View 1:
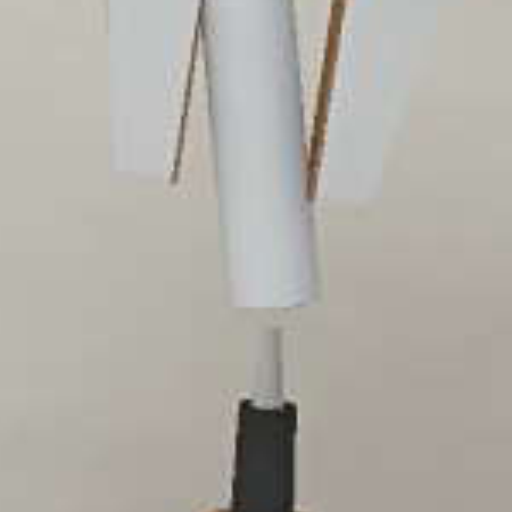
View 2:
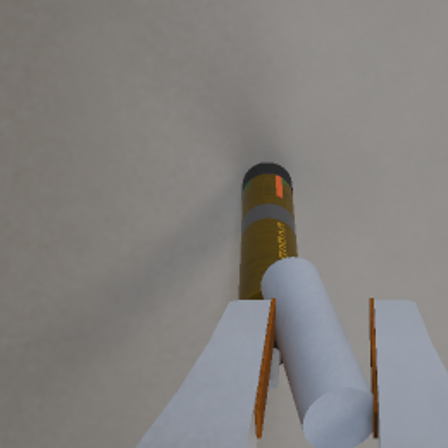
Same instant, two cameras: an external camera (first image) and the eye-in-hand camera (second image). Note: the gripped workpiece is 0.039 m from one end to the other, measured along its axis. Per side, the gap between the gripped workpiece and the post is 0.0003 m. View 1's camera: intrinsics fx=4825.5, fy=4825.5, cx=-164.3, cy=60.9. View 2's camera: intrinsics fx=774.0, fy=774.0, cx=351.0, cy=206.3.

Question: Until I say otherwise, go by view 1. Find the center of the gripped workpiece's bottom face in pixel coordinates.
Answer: x=273, y=298
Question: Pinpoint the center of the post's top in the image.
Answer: x=271, y=326
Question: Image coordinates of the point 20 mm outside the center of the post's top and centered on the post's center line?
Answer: x=279, y=169
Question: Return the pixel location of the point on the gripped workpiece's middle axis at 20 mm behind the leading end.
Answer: x=258, y=135
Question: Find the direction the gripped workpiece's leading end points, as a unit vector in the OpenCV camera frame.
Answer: [0.11, 0.97, 0.22]
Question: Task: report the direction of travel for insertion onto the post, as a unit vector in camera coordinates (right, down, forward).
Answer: [-0.03, 0.99, 0.17]
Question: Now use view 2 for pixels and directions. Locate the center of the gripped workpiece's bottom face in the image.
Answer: x=290, y=282
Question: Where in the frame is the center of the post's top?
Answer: x=272, y=384
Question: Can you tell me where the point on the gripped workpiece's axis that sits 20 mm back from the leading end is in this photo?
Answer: x=312, y=343
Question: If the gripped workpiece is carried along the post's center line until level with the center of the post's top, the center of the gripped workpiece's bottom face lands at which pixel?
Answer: x=288, y=253
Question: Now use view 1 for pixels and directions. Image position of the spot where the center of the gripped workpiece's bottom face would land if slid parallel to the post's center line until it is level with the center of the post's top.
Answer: x=269, y=386
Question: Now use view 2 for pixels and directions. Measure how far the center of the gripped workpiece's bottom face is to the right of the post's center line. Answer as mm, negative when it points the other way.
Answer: 4.4
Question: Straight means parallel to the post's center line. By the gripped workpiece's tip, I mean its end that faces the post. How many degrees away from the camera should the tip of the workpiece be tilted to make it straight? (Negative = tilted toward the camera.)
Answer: -3°
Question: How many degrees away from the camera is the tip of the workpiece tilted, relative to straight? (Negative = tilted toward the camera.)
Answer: 3°
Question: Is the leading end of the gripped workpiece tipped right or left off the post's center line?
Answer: Left
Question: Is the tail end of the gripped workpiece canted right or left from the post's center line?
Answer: Right
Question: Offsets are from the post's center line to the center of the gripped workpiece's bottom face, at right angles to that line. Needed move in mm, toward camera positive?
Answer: -32.5 mm
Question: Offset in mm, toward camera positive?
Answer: 32.5 mm
